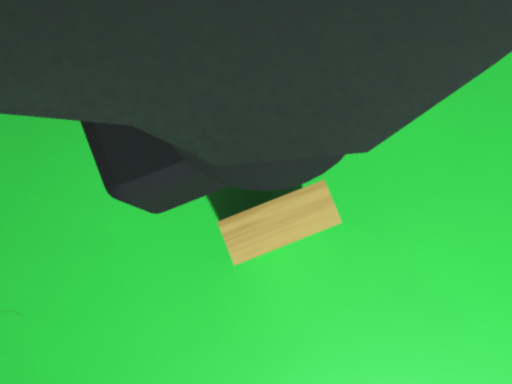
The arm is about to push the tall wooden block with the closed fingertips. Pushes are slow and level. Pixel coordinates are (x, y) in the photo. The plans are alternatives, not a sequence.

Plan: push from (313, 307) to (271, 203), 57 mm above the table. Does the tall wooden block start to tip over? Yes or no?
Yes

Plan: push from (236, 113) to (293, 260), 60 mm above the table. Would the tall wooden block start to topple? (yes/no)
yes
